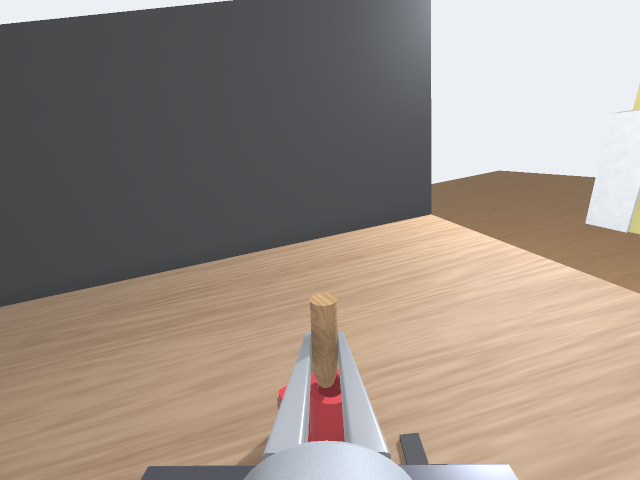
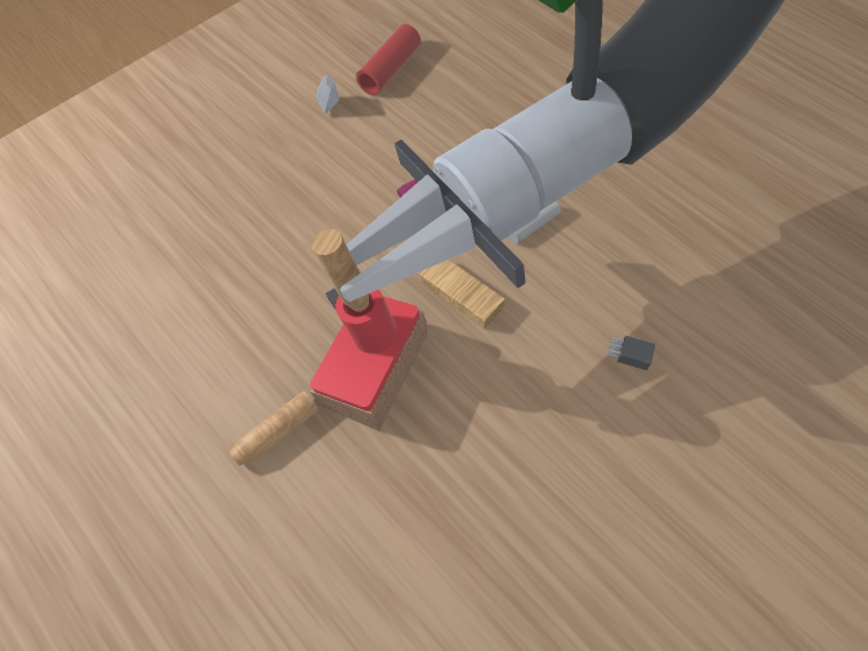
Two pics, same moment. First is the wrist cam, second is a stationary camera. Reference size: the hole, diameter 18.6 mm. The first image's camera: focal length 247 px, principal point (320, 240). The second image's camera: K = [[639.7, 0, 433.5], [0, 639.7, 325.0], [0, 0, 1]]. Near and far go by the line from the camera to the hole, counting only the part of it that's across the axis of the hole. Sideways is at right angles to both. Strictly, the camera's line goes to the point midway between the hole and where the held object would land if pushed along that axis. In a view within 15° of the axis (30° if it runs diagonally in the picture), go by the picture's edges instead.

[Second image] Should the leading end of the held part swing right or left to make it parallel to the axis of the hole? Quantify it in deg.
left, 1°
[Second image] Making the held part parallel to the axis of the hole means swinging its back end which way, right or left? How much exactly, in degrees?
right, 1°
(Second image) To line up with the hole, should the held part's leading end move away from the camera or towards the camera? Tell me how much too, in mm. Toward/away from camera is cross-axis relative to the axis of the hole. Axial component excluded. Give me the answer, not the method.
away, 3.0 mm
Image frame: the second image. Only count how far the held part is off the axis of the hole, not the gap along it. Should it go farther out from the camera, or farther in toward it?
Farther out from the camera, 3.0 mm.
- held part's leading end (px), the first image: (325, 381)
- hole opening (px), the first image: (330, 384)
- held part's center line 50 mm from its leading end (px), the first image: (324, 316)
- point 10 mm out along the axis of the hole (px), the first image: (329, 372)
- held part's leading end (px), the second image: (360, 303)
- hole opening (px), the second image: (359, 302)
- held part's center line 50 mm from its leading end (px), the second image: (334, 255)
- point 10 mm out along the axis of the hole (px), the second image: (354, 294)
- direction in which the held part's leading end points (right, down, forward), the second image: [0.19, 0.50, 0.85]
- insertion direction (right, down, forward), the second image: [0.18, 0.51, 0.84]
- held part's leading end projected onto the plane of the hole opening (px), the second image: (361, 306)
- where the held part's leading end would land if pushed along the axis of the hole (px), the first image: (325, 384)
